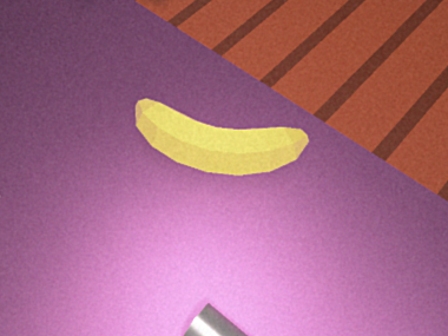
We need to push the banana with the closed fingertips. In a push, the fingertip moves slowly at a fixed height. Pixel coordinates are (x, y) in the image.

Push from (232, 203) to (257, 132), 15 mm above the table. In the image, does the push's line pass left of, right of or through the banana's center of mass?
Right of it

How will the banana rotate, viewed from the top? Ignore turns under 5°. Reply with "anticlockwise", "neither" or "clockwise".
anticlockwise
